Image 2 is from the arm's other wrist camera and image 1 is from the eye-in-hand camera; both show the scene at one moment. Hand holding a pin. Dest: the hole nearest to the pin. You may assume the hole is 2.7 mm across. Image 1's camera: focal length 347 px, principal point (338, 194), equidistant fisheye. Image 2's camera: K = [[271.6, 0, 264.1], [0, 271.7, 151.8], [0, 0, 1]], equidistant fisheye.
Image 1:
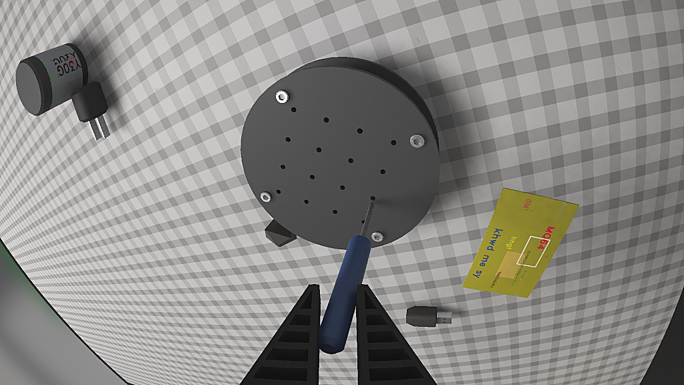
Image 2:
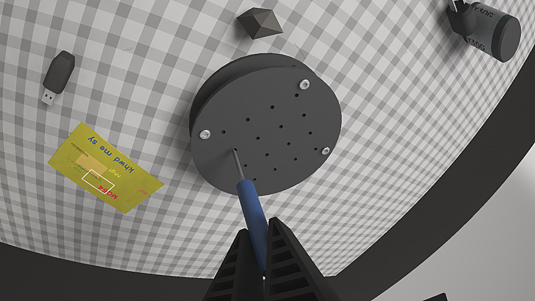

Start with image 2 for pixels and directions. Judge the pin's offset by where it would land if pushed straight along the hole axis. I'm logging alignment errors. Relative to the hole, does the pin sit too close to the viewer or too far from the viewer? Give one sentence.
It sits too close to the viewer.

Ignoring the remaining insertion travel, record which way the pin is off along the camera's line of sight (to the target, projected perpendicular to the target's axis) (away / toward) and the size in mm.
Toward, 1.8 mm

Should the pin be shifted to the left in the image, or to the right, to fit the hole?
It should be shifted to the right.

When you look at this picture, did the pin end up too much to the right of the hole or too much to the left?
left
